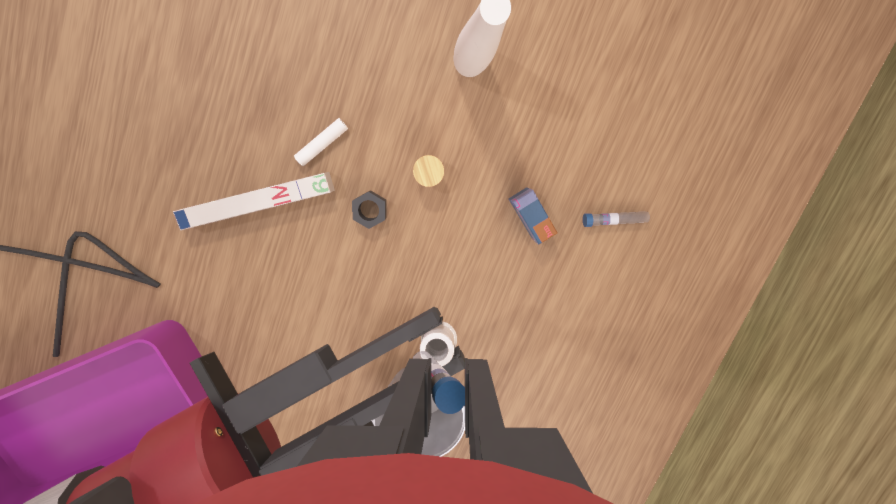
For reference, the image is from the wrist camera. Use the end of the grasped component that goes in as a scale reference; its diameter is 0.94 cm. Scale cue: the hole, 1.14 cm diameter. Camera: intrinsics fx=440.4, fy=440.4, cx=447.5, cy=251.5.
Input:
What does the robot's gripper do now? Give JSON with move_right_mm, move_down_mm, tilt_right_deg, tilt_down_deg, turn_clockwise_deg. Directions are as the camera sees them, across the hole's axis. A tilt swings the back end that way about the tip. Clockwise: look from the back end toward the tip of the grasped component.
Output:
{"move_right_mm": 5.9, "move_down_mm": -1.2, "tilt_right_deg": -15, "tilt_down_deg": 1, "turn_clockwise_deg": 0}

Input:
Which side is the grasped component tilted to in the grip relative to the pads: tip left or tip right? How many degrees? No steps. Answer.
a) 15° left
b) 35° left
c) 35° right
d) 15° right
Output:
a
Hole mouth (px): [436, 350]
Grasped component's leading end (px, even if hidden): [422, 360]
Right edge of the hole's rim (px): [448, 350]
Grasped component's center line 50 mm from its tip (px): [449, 394]
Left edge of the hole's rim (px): [425, 350]
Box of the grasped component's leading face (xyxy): [412, 351, 431, 370]
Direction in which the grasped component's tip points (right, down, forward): [-0.24, 0.01, 0.97]
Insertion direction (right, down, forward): [0.02, -0.01, 1.00]
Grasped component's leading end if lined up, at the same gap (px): [435, 358]
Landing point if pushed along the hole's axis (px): [424, 352]
